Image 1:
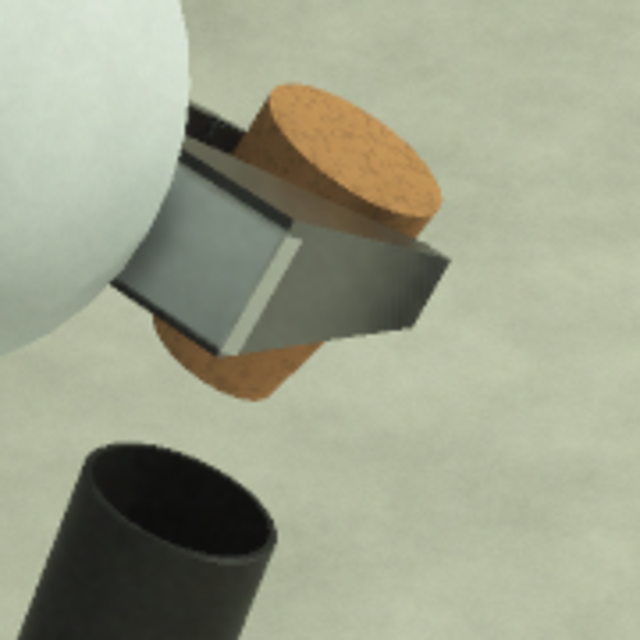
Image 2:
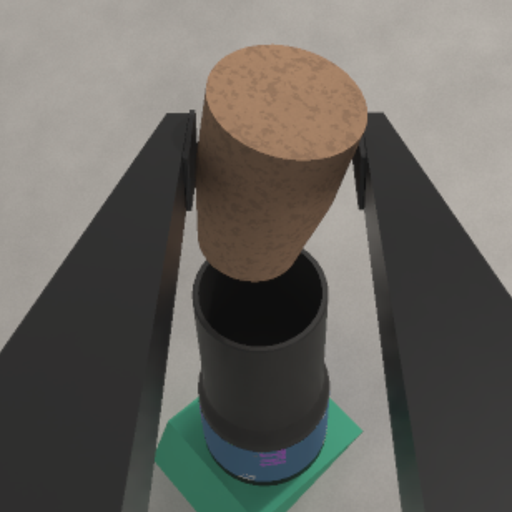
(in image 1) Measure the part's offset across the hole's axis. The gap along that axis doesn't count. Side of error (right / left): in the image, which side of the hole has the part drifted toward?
Left
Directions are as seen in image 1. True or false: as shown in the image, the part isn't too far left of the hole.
False
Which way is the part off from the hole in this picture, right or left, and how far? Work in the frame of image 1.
Left, 3.7 mm
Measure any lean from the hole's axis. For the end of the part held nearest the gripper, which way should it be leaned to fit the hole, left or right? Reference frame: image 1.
left
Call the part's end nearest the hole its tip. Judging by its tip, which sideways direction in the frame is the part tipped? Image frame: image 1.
Left
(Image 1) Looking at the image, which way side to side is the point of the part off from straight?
Left
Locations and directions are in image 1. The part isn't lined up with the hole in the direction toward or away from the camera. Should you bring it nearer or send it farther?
Farther
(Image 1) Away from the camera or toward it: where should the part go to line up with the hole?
Away from it
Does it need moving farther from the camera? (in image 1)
Yes.
